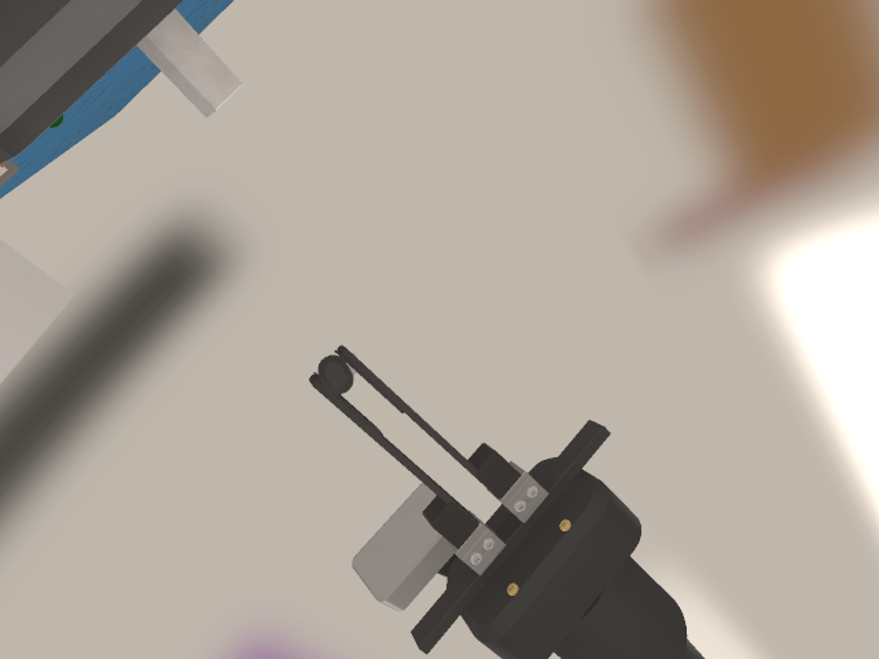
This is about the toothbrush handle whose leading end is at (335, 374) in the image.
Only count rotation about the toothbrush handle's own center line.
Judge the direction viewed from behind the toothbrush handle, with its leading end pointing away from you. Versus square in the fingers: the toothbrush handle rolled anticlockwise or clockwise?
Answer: anticlockwise
